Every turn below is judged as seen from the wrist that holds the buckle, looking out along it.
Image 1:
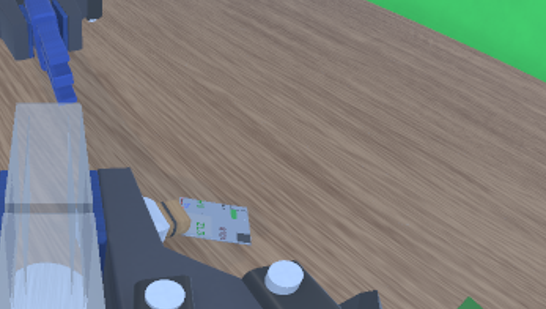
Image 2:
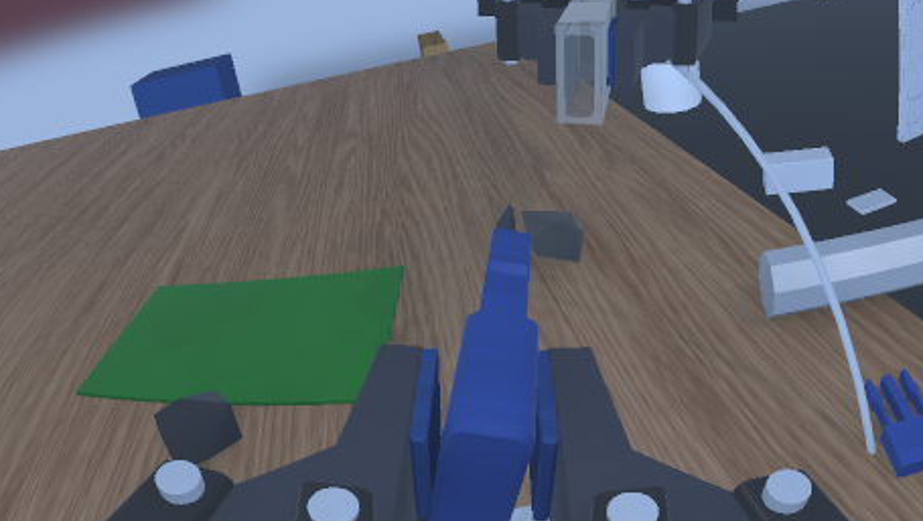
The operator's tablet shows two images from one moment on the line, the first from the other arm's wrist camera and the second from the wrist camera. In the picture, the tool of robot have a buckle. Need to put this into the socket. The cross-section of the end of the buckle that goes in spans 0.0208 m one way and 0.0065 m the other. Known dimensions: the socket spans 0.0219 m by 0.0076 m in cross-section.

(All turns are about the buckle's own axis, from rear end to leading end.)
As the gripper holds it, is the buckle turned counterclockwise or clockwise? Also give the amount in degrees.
Clockwise, 7°
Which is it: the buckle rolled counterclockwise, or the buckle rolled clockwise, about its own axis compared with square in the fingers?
Clockwise
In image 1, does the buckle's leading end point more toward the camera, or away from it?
Toward
